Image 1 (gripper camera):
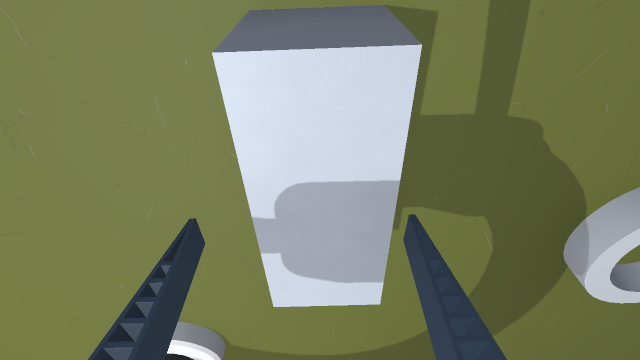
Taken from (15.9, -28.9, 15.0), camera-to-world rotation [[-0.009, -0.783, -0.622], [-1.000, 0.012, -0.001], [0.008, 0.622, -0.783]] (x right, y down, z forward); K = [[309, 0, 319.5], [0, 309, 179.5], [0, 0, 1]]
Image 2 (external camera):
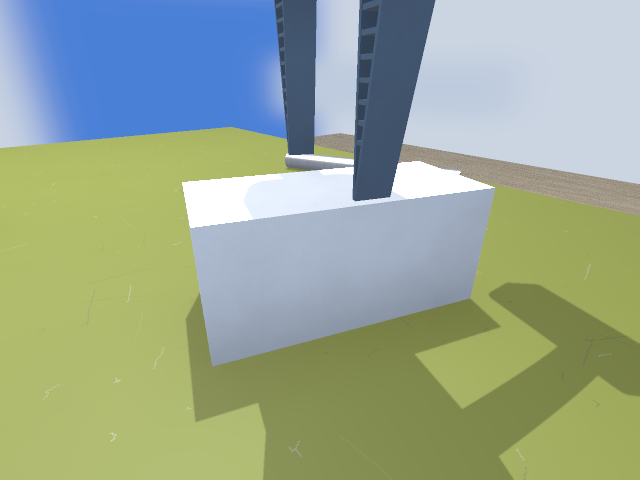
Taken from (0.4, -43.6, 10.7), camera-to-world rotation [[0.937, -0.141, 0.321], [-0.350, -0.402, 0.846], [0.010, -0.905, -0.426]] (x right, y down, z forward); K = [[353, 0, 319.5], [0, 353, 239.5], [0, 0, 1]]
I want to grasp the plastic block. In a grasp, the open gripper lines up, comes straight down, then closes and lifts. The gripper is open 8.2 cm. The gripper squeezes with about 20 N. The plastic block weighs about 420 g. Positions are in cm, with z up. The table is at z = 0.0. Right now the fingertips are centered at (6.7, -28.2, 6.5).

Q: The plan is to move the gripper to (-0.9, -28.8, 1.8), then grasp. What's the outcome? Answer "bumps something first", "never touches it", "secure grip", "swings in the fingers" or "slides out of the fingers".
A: never touches it

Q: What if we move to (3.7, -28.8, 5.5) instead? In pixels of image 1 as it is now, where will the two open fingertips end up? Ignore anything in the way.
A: (233, 255) and (402, 252)

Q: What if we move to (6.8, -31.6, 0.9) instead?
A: (293, 150) and (445, 147)

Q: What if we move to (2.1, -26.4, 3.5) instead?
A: (203, 246) and (348, 243)

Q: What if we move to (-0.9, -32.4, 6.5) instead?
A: (309, 323) and (458, 320)

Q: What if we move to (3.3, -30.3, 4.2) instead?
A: (269, 241) and (425, 238)

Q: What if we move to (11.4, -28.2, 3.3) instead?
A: (194, 85) and (407, 80)
